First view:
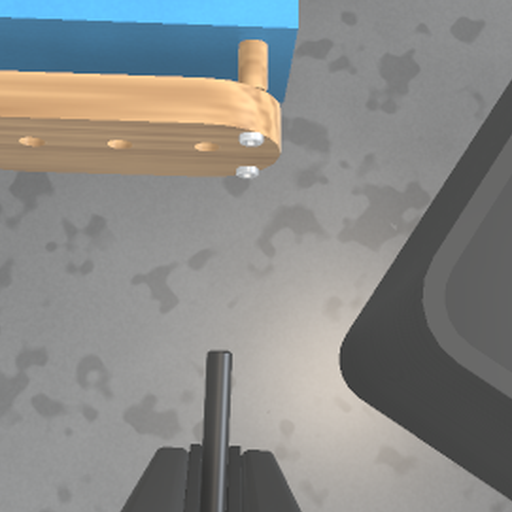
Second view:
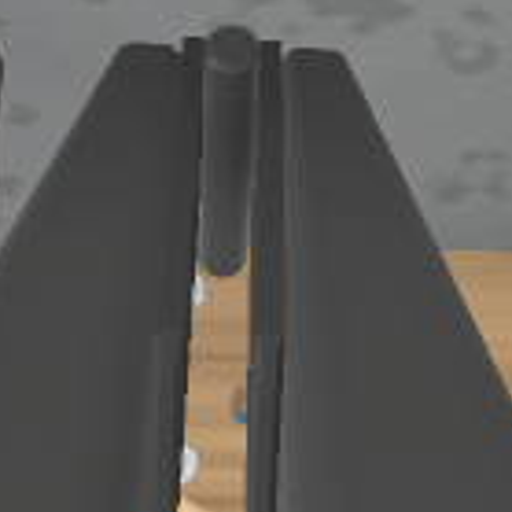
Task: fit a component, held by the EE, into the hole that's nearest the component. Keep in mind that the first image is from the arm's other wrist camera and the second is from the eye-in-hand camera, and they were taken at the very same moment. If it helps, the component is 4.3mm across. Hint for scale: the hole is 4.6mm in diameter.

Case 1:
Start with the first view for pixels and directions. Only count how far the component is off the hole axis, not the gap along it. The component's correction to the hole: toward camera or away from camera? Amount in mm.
Away from camera, 0.7 mm.
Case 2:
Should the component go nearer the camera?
No
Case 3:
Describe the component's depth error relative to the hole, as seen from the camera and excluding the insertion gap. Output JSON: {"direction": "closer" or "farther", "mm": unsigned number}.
{"direction": "closer", "mm": 0.7}
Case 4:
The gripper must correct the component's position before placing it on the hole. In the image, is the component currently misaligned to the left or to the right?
To the right
